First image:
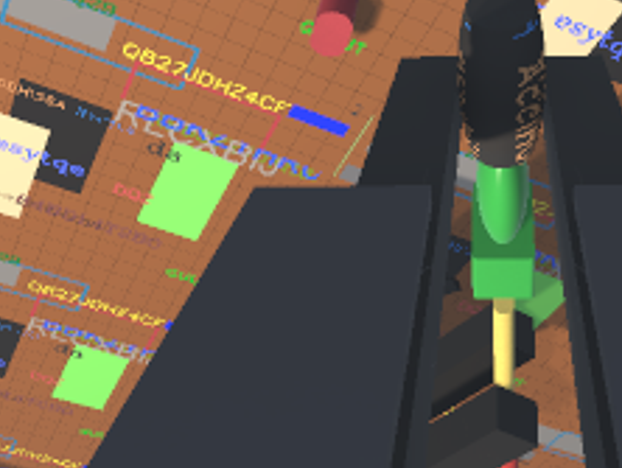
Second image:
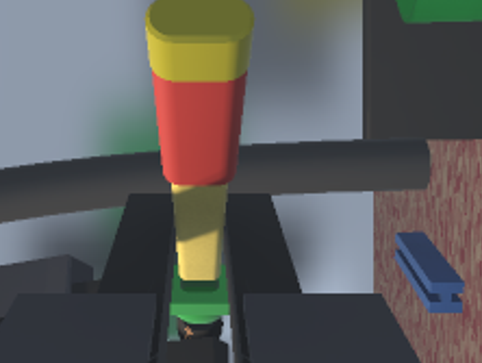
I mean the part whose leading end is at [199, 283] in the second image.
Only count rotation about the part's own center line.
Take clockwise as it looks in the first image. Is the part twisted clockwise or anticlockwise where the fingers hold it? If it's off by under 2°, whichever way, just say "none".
none
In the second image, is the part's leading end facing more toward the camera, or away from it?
toward
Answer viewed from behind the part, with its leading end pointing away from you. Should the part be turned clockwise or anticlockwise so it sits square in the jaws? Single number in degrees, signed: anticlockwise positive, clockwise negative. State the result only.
0
